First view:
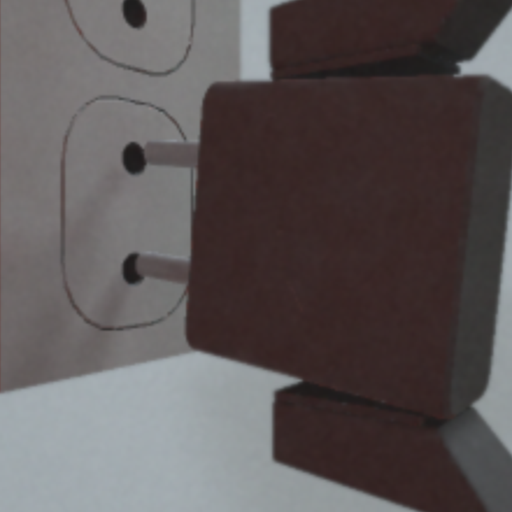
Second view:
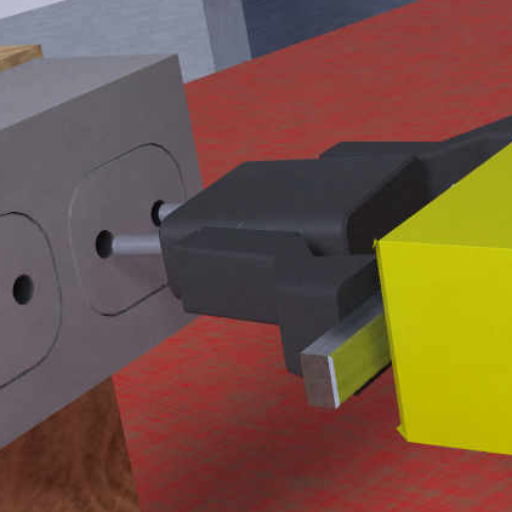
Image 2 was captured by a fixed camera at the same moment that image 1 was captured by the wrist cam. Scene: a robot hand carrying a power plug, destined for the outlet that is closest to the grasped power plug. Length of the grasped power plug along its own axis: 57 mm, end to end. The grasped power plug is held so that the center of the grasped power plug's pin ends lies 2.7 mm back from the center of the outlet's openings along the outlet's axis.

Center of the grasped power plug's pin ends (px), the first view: (146,208)
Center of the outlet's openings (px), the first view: (134,214)
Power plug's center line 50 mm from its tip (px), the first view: (430,242)
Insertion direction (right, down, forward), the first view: [-0.81, 0.00, 0.59]
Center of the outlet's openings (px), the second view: (132,228)
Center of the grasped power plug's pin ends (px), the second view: (139,229)
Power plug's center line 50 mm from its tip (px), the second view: (357,224)
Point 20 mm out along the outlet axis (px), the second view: (210,230)
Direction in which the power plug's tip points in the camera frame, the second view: [-0.91, 0.03, 0.41]
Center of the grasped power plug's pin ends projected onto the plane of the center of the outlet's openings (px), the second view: (129,229)
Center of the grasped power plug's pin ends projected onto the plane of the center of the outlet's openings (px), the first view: (135,208)
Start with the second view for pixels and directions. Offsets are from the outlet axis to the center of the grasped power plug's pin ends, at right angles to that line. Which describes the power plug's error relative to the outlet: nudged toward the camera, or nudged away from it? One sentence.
It's nudged toward the camera.
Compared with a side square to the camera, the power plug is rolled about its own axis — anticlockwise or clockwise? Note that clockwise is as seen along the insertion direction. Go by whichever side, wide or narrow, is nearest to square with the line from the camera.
Anticlockwise
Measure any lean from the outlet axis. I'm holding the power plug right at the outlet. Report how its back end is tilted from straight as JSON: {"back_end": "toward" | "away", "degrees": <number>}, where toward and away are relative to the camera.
{"back_end": "away", "degrees": 6}
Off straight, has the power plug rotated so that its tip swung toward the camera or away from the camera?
Toward the camera
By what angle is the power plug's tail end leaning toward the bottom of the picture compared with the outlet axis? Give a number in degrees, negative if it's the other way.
-3
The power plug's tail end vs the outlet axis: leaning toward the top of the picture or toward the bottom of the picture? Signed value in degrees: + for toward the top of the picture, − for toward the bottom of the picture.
3
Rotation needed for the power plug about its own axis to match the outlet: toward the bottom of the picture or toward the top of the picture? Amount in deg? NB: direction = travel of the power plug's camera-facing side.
Up, 1 degree
